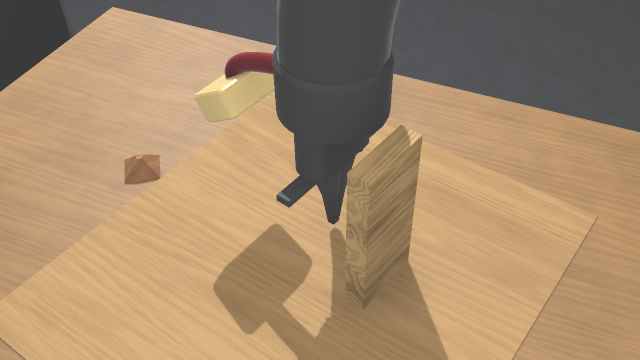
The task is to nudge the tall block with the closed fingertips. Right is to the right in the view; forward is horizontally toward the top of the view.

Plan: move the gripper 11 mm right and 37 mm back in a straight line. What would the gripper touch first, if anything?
The tall block
